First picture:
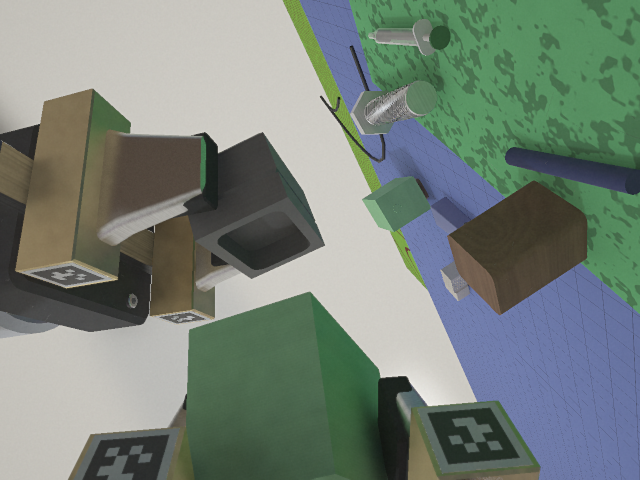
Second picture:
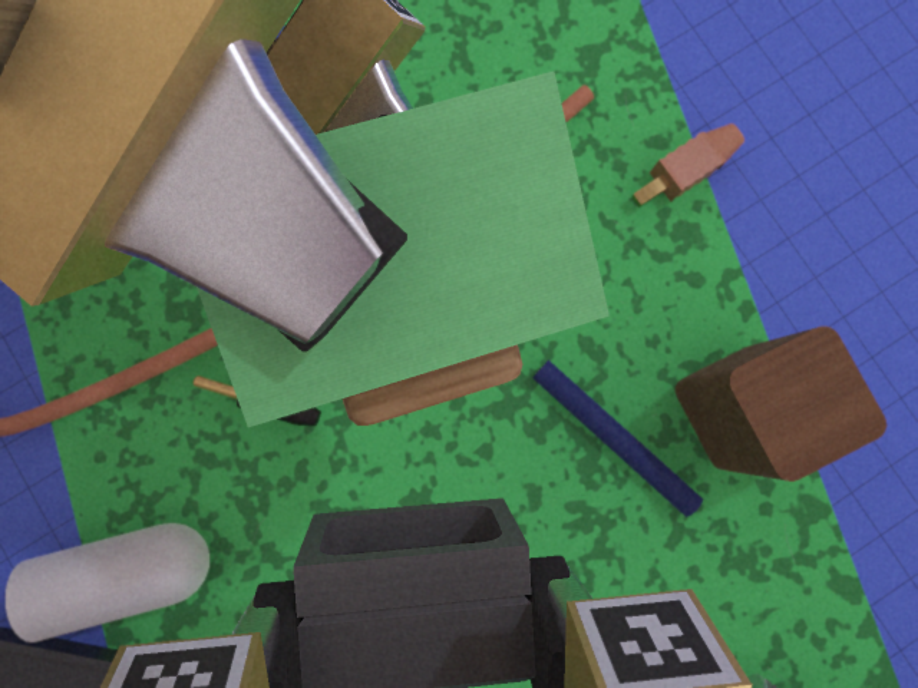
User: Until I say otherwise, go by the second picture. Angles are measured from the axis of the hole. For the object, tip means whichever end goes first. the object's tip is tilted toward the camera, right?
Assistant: no

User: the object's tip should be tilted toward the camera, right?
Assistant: yes

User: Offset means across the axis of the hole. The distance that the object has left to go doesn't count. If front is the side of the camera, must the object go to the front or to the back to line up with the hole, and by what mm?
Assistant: To the back, 2 mm.

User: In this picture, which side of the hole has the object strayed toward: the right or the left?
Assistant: It has strayed toward the right.

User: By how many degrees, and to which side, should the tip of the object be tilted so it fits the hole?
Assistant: 12.6° to the left

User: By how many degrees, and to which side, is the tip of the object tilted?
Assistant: 12.6° to the right

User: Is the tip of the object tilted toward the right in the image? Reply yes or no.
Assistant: yes
